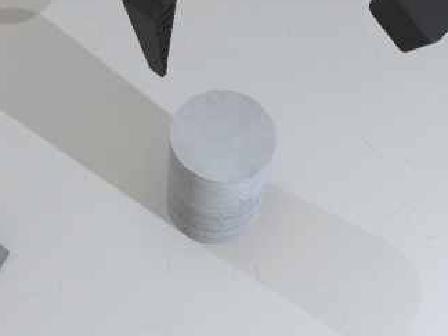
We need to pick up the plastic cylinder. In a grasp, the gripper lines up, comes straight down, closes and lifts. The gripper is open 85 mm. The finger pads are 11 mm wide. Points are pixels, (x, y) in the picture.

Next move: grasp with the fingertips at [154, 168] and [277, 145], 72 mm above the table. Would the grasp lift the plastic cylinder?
Yes
